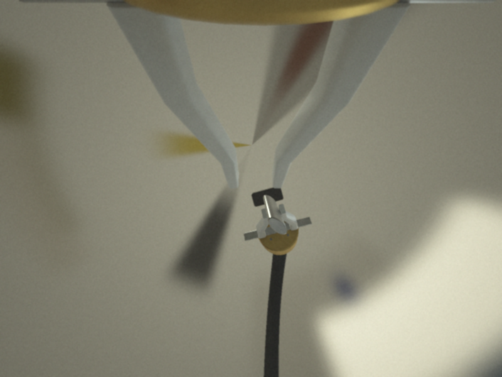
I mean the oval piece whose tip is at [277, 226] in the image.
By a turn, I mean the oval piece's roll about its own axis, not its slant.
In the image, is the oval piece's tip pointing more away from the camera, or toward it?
Toward
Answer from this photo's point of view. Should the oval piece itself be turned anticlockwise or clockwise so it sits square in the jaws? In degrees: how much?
Clockwise, 31°
